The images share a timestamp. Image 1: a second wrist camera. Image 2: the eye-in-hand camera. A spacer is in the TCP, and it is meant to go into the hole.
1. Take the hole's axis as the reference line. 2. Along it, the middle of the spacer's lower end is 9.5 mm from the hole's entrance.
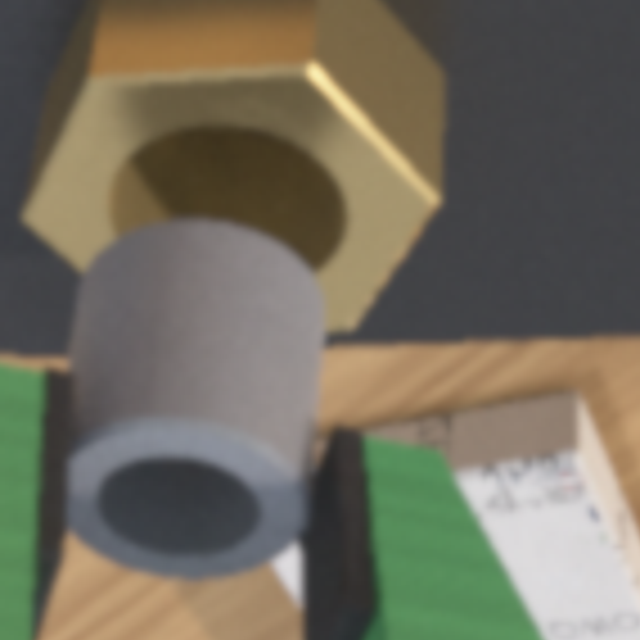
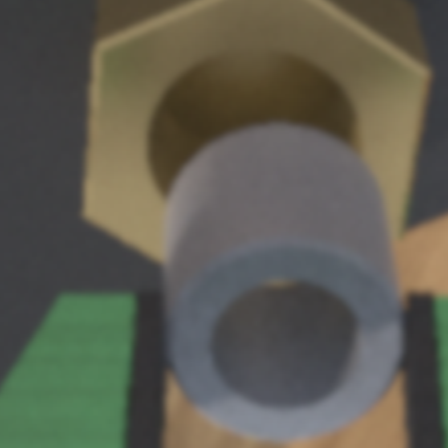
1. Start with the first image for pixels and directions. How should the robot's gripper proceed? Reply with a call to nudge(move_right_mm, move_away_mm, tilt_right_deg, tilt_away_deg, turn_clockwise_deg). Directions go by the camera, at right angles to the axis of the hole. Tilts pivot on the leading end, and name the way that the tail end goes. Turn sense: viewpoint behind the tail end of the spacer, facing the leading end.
nudge(0.9, 1.3, 0, 0, 0)
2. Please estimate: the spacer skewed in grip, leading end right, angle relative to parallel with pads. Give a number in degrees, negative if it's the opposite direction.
3
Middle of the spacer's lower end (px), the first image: (201, 307)
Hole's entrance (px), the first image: (227, 214)
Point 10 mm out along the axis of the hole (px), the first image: (214, 328)
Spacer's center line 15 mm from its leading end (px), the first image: (179, 497)
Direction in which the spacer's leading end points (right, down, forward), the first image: [0.09, -0.80, 0.59]
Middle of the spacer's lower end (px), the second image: (276, 224)
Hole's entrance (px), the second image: (254, 147)
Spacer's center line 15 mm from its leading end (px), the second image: (286, 339)
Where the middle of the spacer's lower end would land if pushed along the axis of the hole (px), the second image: (270, 161)
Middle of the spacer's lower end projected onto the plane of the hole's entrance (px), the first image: (214, 198)
